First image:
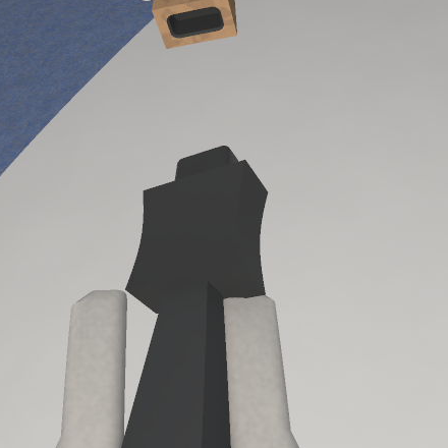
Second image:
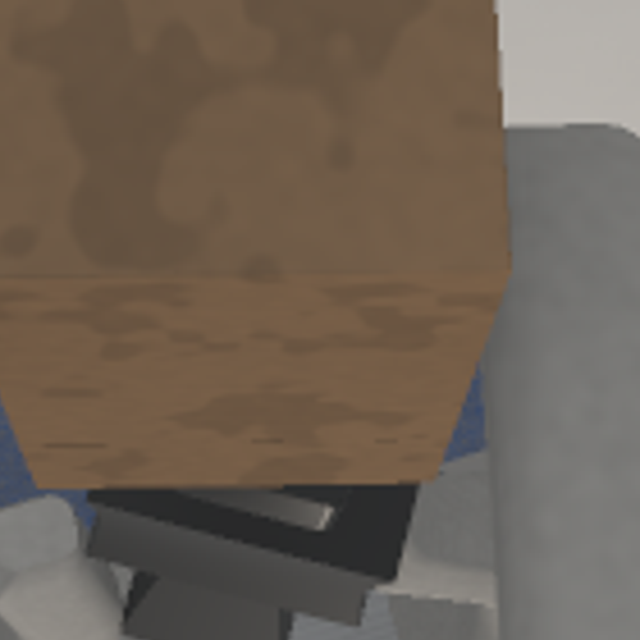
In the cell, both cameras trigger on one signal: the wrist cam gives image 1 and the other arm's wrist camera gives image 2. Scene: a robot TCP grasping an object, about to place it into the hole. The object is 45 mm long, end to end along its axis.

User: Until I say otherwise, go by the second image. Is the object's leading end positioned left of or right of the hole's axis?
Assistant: Right
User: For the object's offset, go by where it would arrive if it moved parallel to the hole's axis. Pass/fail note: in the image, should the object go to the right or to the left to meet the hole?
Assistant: To the left
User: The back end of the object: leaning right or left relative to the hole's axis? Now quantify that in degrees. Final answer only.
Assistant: 4° left
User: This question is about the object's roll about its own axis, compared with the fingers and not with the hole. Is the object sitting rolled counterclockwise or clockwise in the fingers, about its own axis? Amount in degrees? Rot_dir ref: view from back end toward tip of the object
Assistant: 31° counterclockwise
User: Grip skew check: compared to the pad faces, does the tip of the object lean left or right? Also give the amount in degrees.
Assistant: 8° right
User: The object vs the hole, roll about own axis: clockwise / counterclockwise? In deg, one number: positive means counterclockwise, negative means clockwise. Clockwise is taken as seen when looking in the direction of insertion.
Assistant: 15
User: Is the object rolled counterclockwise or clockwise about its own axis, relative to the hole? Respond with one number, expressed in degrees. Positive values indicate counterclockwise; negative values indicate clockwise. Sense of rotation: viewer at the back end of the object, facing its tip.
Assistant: 15
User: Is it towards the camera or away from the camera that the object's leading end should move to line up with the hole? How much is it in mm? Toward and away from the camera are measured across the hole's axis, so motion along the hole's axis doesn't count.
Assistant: 3.7 mm towards
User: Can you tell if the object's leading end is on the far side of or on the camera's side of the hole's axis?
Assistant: Far side
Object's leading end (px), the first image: (207, 160)
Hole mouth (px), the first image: (195, 22)
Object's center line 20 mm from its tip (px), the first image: (194, 288)
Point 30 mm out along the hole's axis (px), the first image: (190, 143)
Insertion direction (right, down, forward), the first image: [0.05, -0.86, 0.52]
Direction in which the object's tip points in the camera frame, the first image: [0.11, -0.86, 0.50]
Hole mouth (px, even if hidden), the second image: (233, 359)
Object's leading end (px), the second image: (267, 449)
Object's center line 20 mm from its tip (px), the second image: (238, 530)
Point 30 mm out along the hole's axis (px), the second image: (236, 528)
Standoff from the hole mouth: 30.1 mm
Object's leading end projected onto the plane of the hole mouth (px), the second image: (276, 253)
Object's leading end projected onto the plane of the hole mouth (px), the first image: (208, 37)
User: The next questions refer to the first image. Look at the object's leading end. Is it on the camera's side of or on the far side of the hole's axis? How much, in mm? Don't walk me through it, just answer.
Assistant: 3.1 mm to the far side
